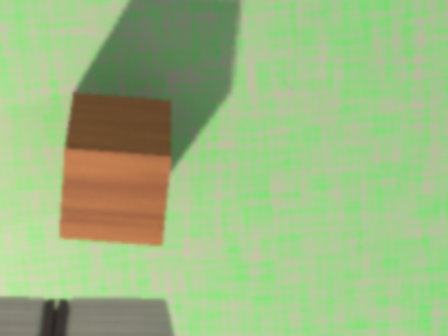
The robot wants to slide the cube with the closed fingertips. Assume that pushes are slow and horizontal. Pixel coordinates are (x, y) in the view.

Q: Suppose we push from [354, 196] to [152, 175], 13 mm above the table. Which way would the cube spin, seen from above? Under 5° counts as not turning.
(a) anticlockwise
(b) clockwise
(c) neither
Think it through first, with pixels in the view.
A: In the view, it goes mostly left.
The center of mass is at [116, 167]. Projected to the push's height, it's at [116, 172].
The push's line passes through the center of mass.
Pushing left, through the center of mass, slides it with almost no turn.
Answer: c
